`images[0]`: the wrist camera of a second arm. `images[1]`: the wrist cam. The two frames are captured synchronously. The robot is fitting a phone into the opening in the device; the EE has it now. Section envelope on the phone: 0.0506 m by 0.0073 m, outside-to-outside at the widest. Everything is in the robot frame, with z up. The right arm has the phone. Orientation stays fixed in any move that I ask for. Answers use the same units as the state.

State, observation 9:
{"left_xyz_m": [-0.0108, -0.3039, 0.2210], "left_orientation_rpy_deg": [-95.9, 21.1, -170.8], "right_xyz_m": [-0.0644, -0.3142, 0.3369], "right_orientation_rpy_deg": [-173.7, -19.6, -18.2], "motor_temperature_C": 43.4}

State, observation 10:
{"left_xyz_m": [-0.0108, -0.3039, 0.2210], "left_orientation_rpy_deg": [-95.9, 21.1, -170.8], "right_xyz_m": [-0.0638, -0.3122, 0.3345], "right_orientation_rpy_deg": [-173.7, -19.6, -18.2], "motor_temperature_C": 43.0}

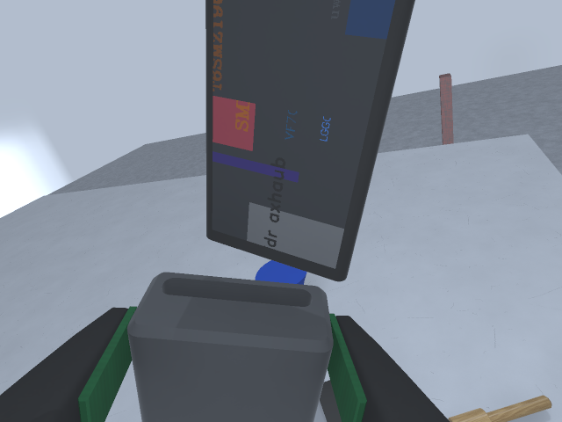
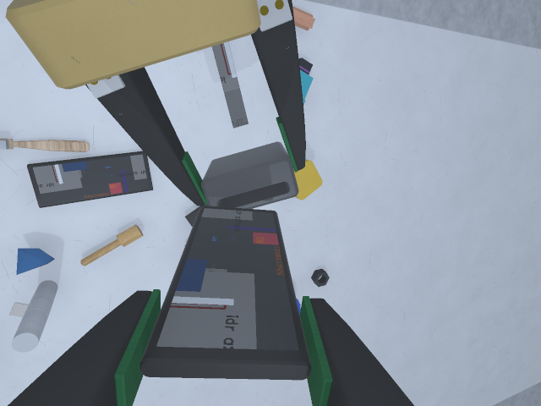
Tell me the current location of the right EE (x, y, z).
[-0.0638, -0.3122, 0.3345]
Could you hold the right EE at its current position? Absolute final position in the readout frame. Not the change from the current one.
[-0.0638, -0.3122, 0.3345]
